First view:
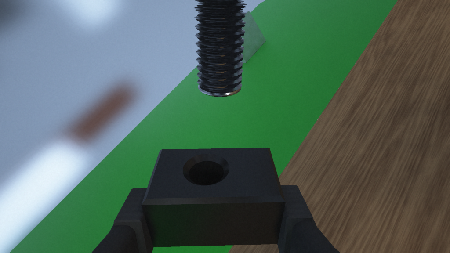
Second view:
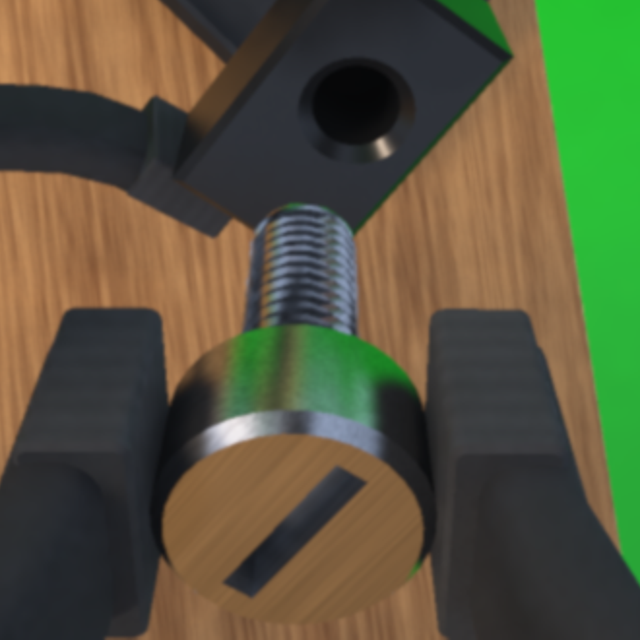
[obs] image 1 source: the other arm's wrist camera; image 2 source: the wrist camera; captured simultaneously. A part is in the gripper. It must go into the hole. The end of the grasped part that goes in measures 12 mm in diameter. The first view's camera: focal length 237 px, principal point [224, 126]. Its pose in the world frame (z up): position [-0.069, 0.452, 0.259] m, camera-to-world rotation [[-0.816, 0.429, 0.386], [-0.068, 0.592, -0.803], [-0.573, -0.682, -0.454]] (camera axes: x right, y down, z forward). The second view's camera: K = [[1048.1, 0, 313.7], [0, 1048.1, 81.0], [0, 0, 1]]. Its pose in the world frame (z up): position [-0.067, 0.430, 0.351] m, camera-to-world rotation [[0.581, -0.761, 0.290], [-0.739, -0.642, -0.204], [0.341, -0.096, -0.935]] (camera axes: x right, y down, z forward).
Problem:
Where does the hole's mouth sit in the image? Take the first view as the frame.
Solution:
[206, 168]

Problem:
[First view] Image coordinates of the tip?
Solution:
[219, 88]

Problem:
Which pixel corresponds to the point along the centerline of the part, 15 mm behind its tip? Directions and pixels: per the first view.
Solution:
[220, 28]

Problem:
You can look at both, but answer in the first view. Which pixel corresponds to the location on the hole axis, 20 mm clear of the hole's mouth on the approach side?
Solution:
[203, 120]

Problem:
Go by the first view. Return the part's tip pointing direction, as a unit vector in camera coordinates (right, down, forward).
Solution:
[-0.02, 0.84, 0.53]

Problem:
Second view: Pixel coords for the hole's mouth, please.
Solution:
[356, 111]

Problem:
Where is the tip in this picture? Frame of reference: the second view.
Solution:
[303, 245]

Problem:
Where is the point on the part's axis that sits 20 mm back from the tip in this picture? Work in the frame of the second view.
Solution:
[299, 362]

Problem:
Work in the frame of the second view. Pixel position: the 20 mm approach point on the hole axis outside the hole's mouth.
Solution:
[363, 179]

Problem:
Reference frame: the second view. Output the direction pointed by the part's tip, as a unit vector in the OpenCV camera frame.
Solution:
[0.01, -0.42, 0.91]

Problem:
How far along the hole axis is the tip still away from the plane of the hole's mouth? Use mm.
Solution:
33.2 mm

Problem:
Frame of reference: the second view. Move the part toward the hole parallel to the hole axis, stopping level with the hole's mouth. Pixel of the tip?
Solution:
[305, 120]

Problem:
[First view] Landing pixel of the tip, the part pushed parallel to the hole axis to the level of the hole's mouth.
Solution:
[221, 178]

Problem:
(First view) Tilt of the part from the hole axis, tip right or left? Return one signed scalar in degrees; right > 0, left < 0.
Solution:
-1.5

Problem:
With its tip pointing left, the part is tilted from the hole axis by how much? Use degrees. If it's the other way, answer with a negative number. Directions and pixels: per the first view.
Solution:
1.5

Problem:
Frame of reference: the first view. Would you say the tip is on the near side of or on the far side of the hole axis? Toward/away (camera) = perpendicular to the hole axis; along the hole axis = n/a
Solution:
Near side

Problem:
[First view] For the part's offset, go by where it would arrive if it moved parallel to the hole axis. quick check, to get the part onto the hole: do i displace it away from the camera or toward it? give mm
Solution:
away from the camera, 5.3 mm
